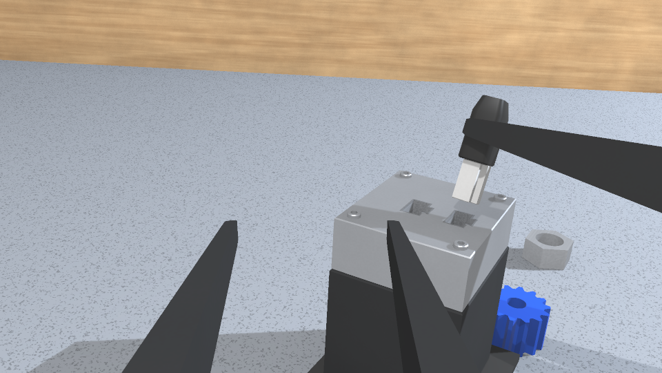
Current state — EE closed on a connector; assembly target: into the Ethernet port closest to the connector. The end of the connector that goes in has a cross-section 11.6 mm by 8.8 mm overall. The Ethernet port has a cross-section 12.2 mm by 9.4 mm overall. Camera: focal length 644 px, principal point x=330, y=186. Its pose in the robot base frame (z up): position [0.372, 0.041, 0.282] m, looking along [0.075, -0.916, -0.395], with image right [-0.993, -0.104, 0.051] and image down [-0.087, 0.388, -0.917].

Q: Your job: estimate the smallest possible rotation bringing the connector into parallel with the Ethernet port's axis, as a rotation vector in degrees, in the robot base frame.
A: [-17, 12, 0]
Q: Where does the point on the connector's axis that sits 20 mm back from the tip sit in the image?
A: x=479, y=149
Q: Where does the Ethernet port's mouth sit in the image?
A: x=459, y=218
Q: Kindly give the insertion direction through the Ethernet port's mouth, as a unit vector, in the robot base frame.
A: [0.00, 0.00, -1.00]
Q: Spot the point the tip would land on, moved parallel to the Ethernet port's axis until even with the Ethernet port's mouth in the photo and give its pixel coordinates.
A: x=461, y=219
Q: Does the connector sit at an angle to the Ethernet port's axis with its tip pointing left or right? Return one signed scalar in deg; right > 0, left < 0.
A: -9.0
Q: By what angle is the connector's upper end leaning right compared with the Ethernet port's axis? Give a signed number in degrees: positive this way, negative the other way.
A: 9.0
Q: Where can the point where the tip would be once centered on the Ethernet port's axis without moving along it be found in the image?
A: x=461, y=199
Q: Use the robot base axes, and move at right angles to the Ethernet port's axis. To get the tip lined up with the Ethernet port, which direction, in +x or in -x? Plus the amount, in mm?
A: 0.7 mm +x
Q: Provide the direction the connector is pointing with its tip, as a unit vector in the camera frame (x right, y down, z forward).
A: [-0.28, 0.95, 0.11]
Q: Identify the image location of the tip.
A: x=463, y=200
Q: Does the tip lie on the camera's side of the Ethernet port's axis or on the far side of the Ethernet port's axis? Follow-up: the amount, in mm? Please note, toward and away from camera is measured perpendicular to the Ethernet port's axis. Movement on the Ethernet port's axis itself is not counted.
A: 0.6 mm to the camera's side
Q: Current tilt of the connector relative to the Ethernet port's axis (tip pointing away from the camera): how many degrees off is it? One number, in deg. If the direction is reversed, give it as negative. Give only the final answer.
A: -19.1
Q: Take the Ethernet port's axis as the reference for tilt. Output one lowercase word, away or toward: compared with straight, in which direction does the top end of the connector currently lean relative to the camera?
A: away
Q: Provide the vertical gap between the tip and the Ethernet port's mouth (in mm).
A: 8.3
